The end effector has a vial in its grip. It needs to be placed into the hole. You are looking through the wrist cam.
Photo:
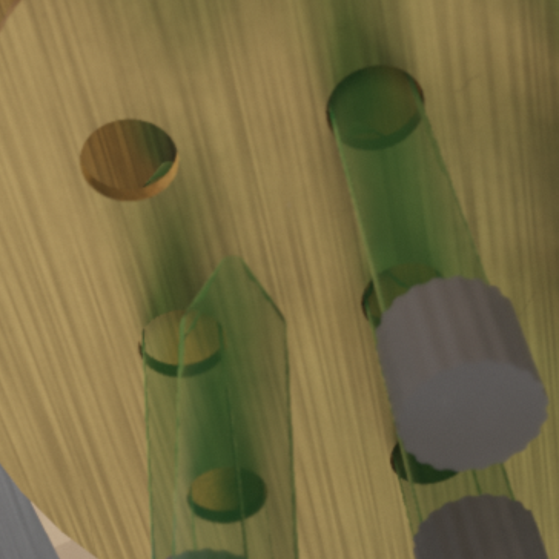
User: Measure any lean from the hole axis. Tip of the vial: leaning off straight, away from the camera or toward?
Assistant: Toward
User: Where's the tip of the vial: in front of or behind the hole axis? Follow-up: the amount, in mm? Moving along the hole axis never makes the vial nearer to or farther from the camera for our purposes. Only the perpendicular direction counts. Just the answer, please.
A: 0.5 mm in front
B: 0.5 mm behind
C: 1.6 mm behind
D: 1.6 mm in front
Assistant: D
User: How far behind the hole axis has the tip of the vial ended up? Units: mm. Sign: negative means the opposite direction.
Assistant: -1.6
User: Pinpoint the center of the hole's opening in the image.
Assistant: (129, 161)
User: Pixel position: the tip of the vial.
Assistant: (232, 264)
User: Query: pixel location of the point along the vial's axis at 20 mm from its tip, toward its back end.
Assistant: (234, 395)
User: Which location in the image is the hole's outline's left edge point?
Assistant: (80, 165)
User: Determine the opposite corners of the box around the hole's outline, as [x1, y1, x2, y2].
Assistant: [80, 119, 178, 201]
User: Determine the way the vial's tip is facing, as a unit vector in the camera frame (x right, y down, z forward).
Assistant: [0.00, -0.66, 0.75]
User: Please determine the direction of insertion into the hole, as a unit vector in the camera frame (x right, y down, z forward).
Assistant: [-0.08, -0.58, 0.81]
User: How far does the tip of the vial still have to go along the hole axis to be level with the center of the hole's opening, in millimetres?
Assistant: 25.8 mm
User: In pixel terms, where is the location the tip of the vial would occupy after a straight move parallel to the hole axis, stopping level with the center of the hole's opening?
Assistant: (216, 143)
